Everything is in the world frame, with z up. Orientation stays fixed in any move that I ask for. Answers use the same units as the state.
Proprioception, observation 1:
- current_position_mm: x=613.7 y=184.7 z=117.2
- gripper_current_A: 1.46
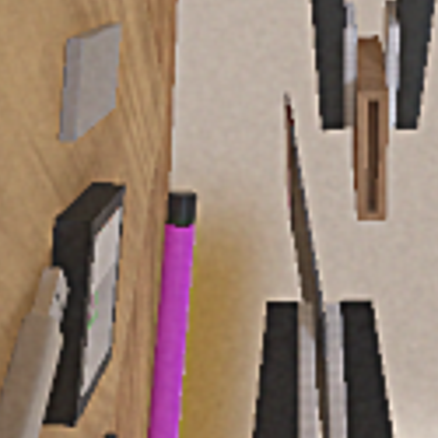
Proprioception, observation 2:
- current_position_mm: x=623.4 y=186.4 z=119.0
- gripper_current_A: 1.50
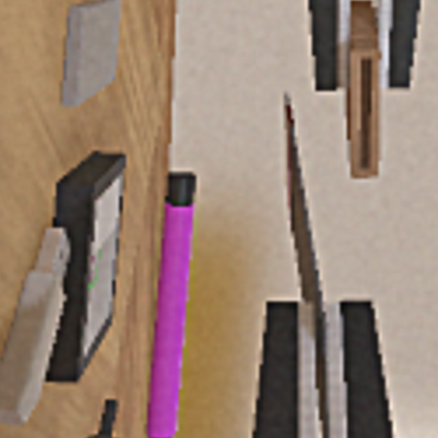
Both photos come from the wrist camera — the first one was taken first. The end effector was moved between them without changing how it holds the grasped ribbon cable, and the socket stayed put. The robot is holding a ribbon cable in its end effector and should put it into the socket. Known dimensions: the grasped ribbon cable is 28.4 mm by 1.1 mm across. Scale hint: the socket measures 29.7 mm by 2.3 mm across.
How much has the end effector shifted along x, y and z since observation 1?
x=9.7 y=1.7 z=1.8

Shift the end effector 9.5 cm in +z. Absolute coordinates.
x=623.4 y=186.4 z=214.0
